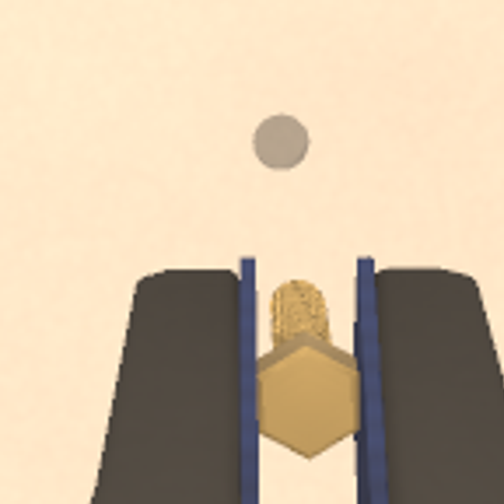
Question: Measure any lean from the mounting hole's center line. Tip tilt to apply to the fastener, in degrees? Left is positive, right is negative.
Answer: +3°

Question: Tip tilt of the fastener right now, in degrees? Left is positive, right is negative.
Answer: -3°

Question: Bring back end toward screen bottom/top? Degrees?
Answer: Toward screen top, 4°

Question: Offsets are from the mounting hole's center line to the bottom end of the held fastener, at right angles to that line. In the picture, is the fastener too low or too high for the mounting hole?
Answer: It's too low in the picture.

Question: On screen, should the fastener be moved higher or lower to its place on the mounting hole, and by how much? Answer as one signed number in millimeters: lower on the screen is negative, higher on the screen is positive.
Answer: +5.8 mm

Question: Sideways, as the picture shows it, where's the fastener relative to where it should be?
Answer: Too far left

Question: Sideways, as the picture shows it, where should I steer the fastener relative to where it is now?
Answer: Further right

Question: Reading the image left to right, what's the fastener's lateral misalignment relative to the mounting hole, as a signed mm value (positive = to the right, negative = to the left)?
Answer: -0.8 mm
